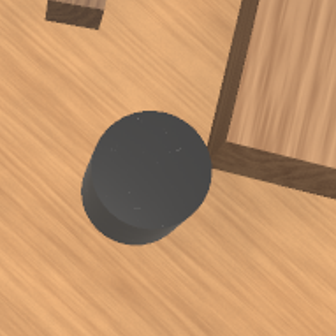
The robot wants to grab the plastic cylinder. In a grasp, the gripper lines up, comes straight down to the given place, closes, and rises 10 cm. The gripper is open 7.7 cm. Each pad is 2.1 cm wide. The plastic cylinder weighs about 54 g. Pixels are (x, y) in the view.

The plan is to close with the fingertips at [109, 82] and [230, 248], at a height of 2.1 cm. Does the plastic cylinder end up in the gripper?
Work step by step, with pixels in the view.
Way in: clear.
The fingers overlap it by 2.2 cm from their tips.
Width at the pads: 4.1 cm
Once gripped, the pads press on it about 5° from head-on.
Weight: about 54 g
Center of mass: [142, 181], 1.3 cm horizontally from the middle of where it's gripped
The pads can hold that.
Answer: Yes
